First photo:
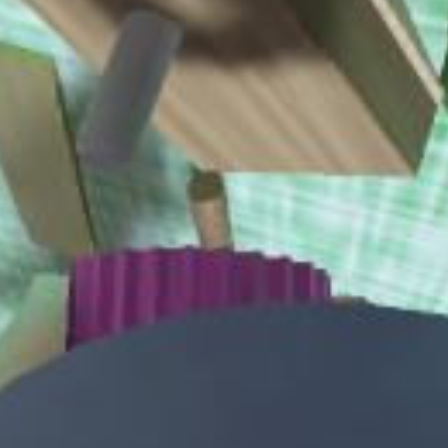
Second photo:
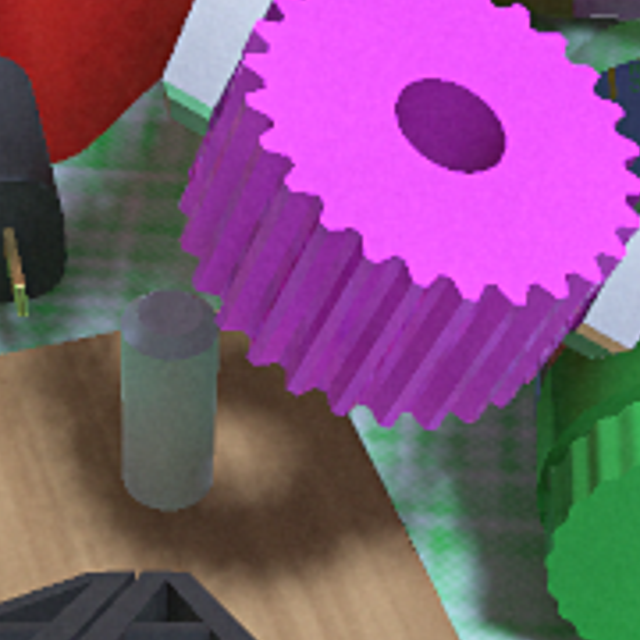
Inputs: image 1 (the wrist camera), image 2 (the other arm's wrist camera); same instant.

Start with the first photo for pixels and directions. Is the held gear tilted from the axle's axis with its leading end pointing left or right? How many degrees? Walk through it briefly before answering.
Leading end at x=193, y=277
10 mm back along its center line: x=192, y=333
If it were straight, that would be at x=175, y=329
The difference has a component of 17.3 px right
At about 5.94 px/mm, that's 17.3 / 5.94 = 2.9 mm
Its tail end leans asin(2.9 / 10) = 17° that way, so its leading end points left
=> 17° left
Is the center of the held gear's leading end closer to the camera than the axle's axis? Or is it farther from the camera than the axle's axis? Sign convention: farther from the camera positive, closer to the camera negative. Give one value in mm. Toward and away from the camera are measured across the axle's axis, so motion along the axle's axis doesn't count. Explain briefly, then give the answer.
The first photo: leading end at x=193, y=277, axle at x=100, y=161
The second photo: leading end at x=371, y=261, axle at x=170, y=312
Let g be the gap along the axis, d the offset away from the first photo's camera, and s the offset to the right in the first photo
s ≈ 23.0 mm
In the first photo it looks 13.3 mm out along the axis: 0.94 g + 0.34 d - 0.03 s = 13.3
In the second photo it looks 6.3 mm out along the axis: 0.7 g - 0.66 d - 0.27 s = 6.3
Solving: g = 15.7 mm, d = -2.3 mm
=> -2.3
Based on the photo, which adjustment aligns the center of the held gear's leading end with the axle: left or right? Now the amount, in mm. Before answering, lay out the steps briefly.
Leading end at x=193, y=277, axle at x=100, y=161
Gap along the axis ≈ 15.6 mm
Pushed straight on, it lands at x=221, y=198
Its miss has a component of 126.5 px right
Scale that way ≈ 5.51 px/mm
Offset = 126.5 / 5.51 = 23.0 mm
=> 23.0 mm left
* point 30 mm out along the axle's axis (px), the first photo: x=43, y=307
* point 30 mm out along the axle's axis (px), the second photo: x=173, y=111
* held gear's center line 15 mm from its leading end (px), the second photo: x=422, y=174
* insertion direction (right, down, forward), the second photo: [-0.10, 0.58, 0.81]
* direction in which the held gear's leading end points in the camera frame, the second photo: [-0.37, 0.46, 0.81]
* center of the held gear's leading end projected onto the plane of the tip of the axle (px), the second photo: x=359, y=358
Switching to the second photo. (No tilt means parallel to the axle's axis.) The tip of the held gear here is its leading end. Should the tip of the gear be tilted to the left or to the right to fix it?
The tip should be tilted to the right.
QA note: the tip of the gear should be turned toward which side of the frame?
Right
